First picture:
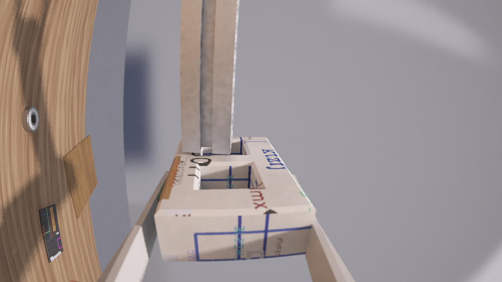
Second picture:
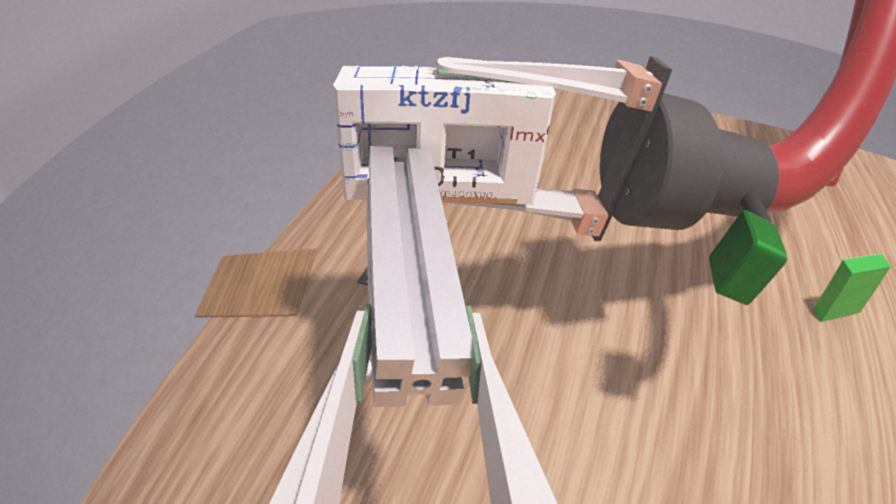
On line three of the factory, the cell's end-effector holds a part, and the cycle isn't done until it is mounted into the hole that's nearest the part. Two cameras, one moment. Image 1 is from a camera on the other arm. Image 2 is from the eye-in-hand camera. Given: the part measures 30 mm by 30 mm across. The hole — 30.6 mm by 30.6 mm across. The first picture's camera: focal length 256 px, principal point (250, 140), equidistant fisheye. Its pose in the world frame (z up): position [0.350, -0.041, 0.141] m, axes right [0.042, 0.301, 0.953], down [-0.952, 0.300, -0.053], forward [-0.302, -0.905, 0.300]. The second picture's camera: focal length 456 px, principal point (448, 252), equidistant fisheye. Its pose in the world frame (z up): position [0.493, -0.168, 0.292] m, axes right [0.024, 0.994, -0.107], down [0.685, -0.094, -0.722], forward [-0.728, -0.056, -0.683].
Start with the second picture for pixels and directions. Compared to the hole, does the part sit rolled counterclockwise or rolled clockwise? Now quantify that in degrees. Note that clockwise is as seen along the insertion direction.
7° clockwise

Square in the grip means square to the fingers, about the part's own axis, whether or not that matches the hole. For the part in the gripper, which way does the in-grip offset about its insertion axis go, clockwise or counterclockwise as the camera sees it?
clockwise

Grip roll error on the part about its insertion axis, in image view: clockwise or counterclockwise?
clockwise

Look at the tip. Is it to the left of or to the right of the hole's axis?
right

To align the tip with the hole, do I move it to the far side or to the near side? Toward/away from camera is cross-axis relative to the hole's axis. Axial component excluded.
near side

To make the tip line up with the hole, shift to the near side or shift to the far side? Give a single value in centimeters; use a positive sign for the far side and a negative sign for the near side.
-0.91
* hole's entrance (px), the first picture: (223, 146)
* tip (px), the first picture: (209, 143)
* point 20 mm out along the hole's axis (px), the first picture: (223, 118)
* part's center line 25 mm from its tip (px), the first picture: (209, 107)
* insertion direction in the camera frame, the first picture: [-0.04, 0.95, 0.30]
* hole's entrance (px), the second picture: (386, 151)
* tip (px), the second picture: (397, 172)
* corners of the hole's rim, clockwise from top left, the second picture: (355, 125), (416, 125), (416, 177), (358, 176)
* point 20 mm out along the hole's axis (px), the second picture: (382, 173)
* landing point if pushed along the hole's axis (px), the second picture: (397, 168)
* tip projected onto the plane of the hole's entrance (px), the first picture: (209, 149)

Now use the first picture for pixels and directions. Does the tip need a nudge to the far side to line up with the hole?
yes

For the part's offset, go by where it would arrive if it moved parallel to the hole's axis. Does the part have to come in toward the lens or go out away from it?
out
